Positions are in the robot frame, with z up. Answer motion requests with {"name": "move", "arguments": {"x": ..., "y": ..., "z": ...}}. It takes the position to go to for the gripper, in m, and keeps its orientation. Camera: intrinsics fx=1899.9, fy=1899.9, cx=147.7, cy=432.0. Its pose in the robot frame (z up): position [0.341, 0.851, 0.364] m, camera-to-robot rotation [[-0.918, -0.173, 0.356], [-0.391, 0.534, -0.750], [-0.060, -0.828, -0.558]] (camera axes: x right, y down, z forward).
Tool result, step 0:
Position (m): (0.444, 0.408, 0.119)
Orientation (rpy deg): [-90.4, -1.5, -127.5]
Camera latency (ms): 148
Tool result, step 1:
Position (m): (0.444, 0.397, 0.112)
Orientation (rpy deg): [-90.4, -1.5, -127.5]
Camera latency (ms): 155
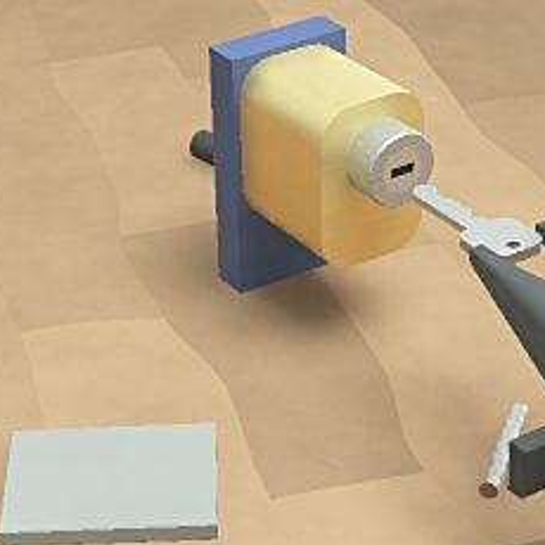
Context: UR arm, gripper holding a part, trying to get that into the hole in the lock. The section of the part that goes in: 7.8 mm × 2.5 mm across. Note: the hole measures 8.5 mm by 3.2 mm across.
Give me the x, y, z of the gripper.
(0.444, 0.397, 0.112)
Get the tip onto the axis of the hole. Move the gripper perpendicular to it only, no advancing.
{"name": "move", "arguments": {"x": 0.442, "y": 0.394, "z": 0.112}}
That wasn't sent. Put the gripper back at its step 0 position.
{"name": "move", "arguments": {"x": 0.444, "y": 0.408, "z": 0.119}}
